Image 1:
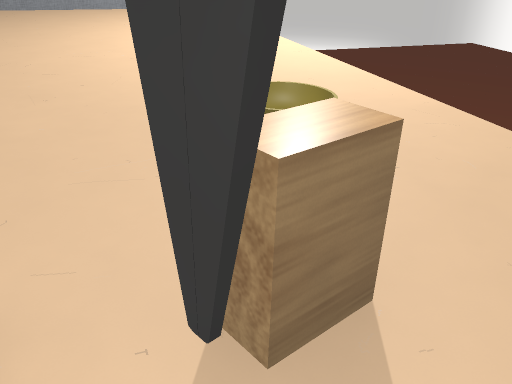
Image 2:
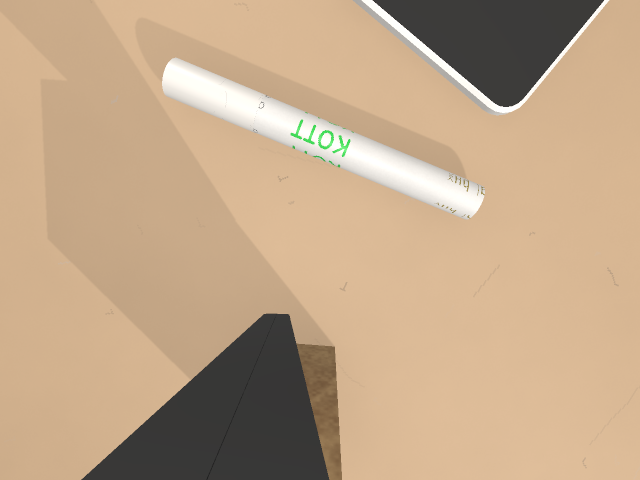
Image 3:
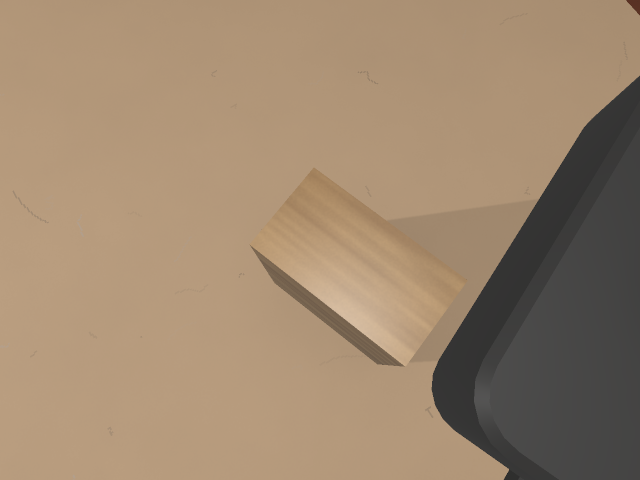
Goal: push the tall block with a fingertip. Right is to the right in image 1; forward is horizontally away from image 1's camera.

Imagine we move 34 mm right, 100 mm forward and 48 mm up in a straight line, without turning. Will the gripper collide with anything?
Yes
